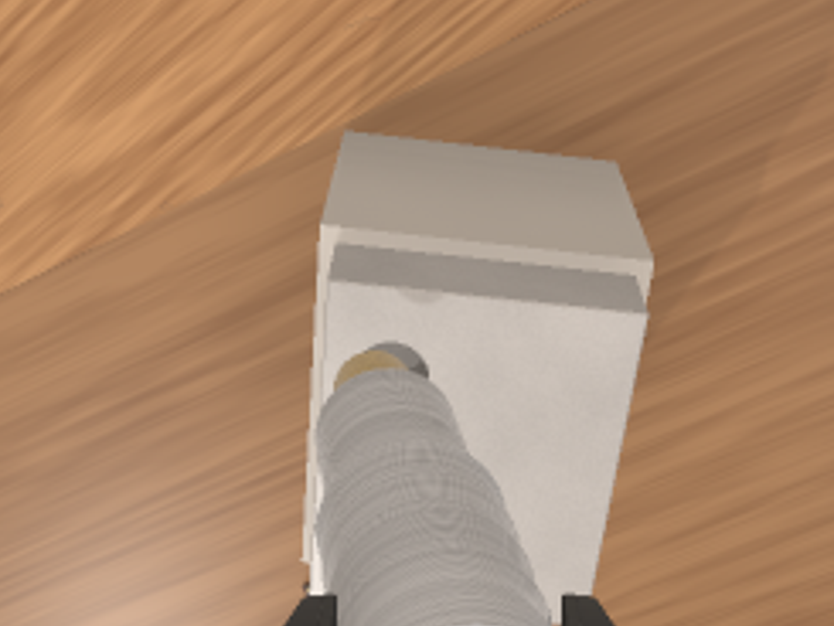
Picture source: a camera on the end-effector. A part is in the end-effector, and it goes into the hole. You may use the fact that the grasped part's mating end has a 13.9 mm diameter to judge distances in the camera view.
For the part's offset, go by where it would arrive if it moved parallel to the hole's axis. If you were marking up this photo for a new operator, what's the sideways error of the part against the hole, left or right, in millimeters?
Left, 3.2 mm

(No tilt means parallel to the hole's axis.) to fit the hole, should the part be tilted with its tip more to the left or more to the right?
right

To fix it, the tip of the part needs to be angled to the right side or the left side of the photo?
It needs to be angled to the right side.

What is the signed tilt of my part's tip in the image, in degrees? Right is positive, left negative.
-9°

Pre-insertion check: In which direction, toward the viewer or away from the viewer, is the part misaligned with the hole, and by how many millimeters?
Toward the viewer, 4.4 mm

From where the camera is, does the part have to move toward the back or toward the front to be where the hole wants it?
back
